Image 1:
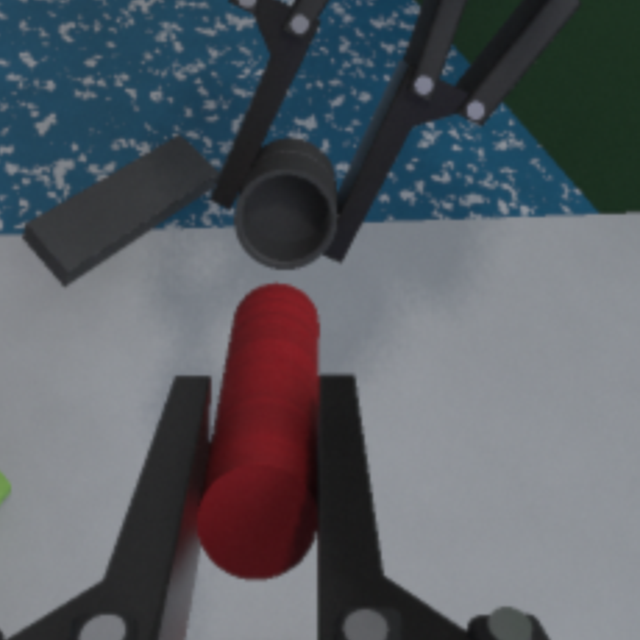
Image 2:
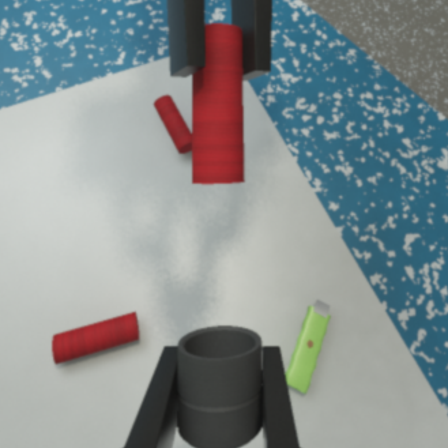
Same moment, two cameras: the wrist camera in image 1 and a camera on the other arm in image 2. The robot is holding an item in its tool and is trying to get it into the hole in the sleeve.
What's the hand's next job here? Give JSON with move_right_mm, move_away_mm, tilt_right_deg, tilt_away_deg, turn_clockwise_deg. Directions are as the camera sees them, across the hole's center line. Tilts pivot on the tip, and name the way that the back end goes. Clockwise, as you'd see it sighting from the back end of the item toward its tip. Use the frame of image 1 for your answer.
{"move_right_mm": 0.0, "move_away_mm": 0.0, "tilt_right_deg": 0, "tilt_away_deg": 0, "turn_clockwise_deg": 0}

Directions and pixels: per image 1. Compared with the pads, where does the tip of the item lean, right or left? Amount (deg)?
0 deg

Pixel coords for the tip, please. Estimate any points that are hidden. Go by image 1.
[276, 325]

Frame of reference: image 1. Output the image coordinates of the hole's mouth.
[285, 219]

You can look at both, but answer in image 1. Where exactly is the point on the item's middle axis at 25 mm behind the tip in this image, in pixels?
[268, 406]

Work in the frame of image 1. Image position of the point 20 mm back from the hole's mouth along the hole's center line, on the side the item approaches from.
[282, 258]

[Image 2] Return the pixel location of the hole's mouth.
[220, 341]

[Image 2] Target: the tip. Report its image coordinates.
[218, 182]

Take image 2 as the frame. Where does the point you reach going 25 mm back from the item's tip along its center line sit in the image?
[217, 105]

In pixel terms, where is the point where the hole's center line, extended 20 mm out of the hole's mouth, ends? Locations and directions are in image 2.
[219, 272]

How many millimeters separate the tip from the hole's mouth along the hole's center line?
47.8 mm

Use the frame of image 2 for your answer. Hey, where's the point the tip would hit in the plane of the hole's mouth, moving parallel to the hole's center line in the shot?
[220, 341]

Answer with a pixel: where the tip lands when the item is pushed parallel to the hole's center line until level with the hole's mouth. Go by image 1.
[285, 219]
